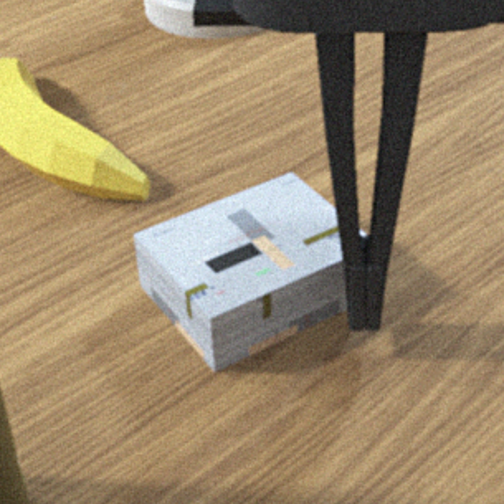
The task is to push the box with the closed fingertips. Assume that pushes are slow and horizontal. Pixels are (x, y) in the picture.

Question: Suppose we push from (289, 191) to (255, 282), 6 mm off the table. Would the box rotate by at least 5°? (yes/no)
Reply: yes
